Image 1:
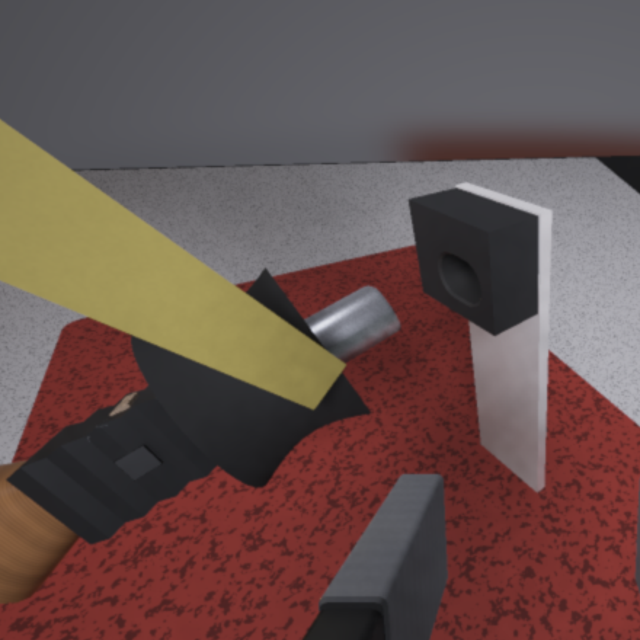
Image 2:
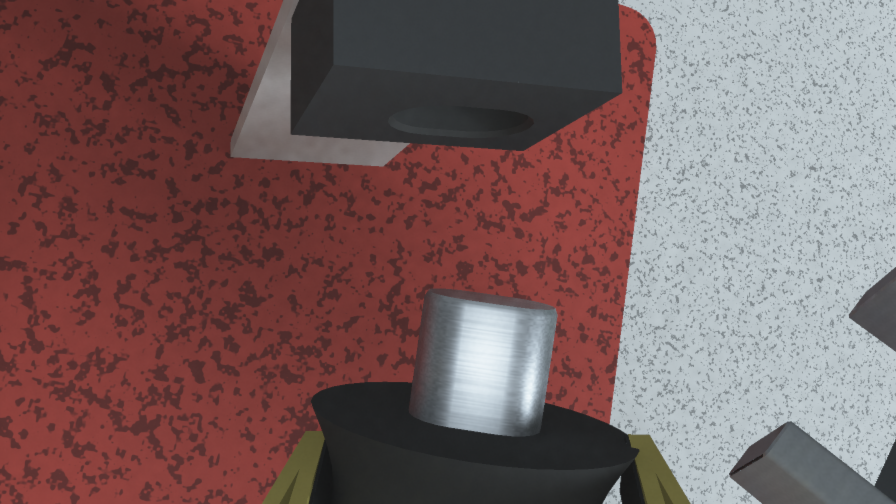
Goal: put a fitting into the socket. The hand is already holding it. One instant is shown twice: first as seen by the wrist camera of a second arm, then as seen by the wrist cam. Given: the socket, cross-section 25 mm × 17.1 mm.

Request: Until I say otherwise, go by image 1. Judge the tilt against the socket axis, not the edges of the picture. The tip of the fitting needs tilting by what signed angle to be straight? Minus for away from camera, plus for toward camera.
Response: -11°

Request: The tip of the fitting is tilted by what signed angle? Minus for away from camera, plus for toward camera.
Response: +11°

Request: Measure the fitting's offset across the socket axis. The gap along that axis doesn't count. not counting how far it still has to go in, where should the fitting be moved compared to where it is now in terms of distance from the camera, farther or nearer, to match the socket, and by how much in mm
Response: farther, 5.0 mm

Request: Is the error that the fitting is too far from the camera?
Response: No

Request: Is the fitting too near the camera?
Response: Yes

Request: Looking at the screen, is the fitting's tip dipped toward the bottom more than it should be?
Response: No

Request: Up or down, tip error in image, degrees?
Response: Up 9°
